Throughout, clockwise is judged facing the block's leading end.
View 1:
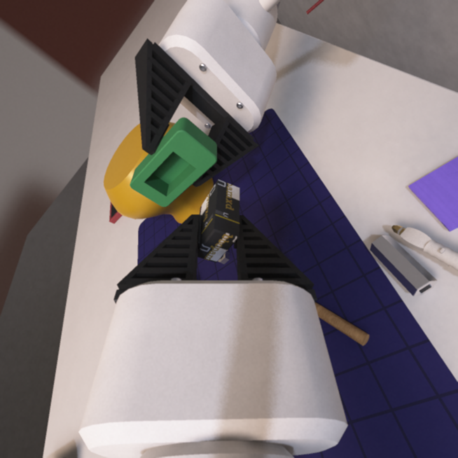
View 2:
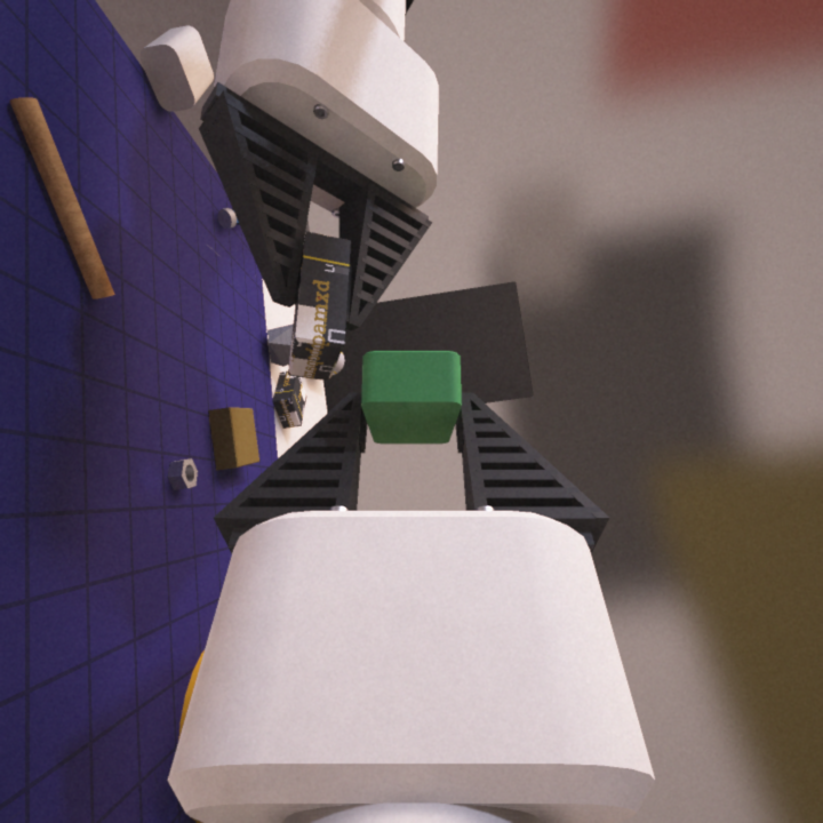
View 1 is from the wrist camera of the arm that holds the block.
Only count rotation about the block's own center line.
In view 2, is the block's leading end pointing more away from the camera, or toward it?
Toward
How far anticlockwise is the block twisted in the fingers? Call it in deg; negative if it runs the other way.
25
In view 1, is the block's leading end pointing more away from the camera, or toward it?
Away
